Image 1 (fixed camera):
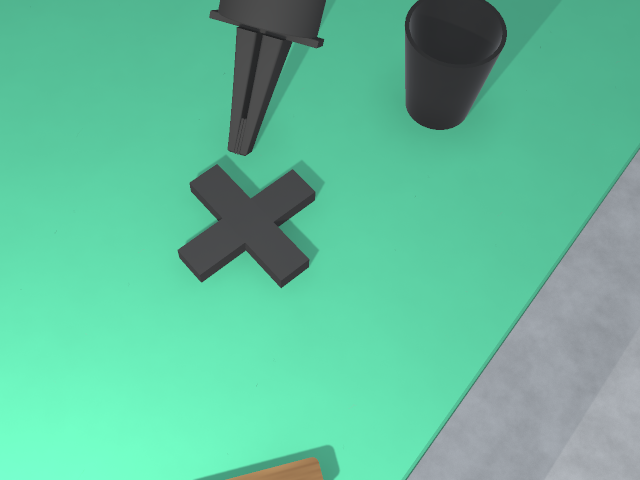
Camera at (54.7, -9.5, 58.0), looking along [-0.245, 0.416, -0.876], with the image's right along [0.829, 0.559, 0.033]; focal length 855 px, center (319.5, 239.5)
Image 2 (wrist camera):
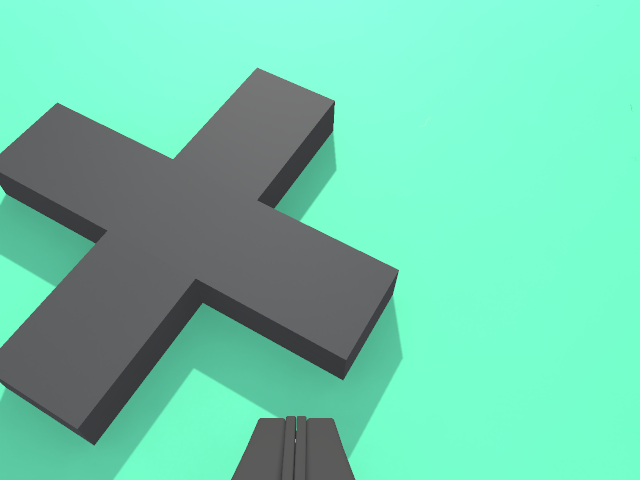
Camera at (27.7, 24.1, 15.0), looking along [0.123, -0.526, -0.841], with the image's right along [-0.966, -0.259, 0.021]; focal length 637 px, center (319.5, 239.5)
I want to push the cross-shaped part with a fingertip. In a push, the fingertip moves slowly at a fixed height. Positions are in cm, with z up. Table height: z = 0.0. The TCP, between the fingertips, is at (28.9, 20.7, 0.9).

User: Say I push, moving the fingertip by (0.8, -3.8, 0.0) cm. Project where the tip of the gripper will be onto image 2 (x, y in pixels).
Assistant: (308, 293)

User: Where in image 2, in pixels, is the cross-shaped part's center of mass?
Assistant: (187, 229)

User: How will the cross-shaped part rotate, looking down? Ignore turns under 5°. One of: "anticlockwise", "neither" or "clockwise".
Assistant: anticlockwise

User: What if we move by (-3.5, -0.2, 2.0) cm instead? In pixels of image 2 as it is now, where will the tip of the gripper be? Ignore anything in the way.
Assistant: (478, 460)
